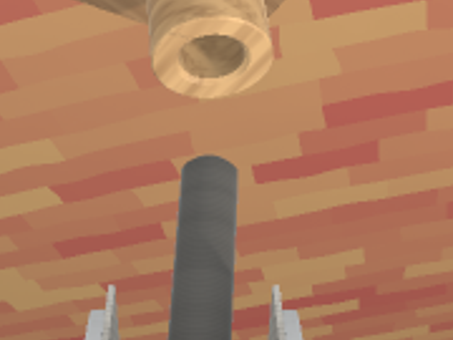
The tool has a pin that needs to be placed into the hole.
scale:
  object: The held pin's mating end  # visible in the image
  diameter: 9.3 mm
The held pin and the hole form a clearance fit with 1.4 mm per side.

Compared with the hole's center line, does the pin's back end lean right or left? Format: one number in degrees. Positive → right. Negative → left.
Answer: -8

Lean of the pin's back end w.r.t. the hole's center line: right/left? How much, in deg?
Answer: left, 8°

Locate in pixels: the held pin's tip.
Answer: [210, 166]

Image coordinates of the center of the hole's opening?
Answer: [212, 60]

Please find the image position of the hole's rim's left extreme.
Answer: [179, 64]

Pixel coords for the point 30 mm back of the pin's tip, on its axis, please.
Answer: [199, 337]

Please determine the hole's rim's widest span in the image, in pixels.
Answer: 67 px

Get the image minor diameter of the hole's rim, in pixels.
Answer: 44 px

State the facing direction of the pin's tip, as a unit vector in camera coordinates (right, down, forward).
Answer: [0.06, -0.88, 0.47]

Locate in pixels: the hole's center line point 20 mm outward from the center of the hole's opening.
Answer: [223, 151]

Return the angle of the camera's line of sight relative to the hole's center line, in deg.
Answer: 49°

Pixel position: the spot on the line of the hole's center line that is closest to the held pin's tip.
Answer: [225, 165]

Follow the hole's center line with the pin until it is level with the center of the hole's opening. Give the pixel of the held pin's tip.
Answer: [199, 61]

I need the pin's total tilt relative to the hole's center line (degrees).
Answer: 8°
